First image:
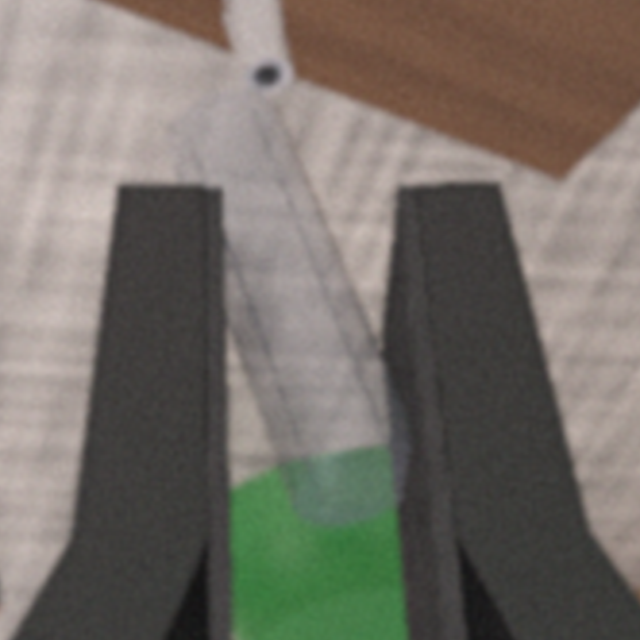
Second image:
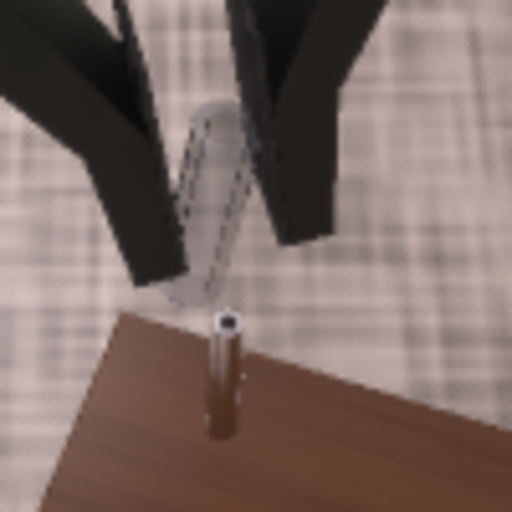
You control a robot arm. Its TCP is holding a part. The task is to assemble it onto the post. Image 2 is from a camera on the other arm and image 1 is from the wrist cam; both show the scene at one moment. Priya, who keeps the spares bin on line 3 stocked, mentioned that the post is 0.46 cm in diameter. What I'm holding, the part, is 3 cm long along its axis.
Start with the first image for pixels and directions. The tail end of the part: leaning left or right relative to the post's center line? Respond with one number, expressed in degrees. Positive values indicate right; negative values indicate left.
+7
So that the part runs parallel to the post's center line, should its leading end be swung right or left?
Right
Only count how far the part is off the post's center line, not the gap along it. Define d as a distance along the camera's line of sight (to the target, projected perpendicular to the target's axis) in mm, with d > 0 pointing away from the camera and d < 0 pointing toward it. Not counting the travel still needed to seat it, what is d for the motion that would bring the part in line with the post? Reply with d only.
3.4
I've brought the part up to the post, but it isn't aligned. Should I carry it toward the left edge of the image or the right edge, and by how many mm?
The right edge, 3.9 mm
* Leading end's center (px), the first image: (223, 129)
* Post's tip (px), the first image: (267, 75)
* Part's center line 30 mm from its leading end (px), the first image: (357, 478)
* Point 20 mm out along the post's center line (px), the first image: (314, 288)
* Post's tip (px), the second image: (228, 323)
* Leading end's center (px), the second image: (189, 281)
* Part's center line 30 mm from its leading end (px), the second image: (228, 130)
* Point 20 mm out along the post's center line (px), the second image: (234, 236)
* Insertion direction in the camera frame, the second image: [0.03, 0.53, 0.85]
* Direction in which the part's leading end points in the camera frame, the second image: [-0.09, 0.57, 0.82]
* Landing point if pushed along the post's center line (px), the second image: (188, 312)
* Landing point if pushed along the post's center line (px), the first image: (208, 54)
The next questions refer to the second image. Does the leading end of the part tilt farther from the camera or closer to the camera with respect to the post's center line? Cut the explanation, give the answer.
Closer
